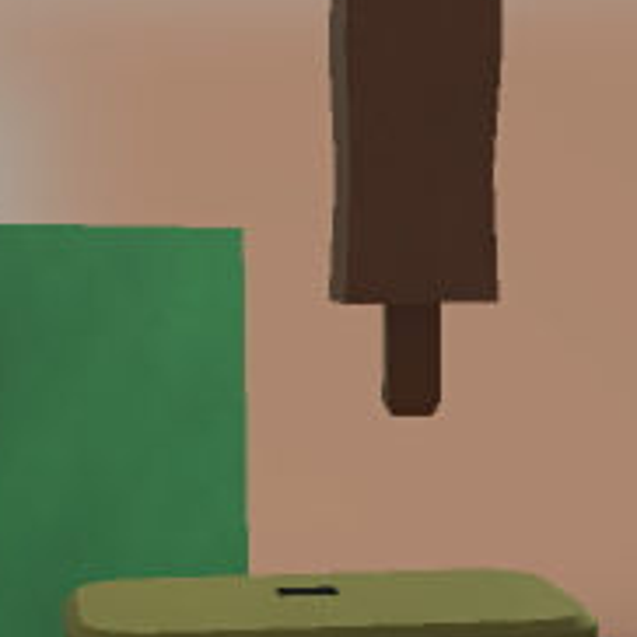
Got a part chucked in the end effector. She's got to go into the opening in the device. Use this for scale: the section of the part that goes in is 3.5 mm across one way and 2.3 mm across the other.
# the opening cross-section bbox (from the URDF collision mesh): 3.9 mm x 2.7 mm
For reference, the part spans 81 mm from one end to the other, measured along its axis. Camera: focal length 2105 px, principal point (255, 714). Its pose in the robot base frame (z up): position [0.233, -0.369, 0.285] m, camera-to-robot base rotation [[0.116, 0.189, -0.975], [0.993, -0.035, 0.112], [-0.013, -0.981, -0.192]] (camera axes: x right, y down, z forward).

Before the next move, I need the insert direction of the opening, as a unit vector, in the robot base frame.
[-0.04, 0.00, -1.00]

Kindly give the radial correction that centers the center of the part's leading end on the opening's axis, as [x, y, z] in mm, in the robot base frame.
[0.4, -7.1, 0.0]

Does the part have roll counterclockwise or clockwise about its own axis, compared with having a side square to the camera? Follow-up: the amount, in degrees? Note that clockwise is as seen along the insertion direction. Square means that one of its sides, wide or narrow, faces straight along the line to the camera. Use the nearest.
Can't tell exactly from this view: probably between 11 degrees clockwise and 21 degrees counterclockwise. I'd look again from closer, or from another side.

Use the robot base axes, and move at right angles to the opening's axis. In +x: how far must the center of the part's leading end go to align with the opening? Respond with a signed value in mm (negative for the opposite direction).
0.4

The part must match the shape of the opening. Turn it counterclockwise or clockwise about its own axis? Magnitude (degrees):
Hard to tell from this view: probably between 17 degrees clockwise and 14 degrees counterclockwise. I'd look again from closer, or from another side.

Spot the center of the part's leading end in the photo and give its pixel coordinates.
(411, 415)

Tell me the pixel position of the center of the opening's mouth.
(307, 591)

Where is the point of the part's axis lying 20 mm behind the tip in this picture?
(413, 105)

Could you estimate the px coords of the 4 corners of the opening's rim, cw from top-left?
(276, 588), (332, 586), (338, 593), (281, 595)

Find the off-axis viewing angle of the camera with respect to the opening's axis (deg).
80 degrees

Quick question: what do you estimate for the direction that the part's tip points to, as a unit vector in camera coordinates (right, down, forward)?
[0.01, 0.97, 0.23]

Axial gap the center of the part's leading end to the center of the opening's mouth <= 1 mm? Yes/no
No

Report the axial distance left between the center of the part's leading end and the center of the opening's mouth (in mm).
11.7 mm

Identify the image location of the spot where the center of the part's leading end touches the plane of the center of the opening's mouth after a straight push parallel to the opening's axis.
(409, 587)

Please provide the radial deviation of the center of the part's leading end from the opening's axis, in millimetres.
7.1 mm
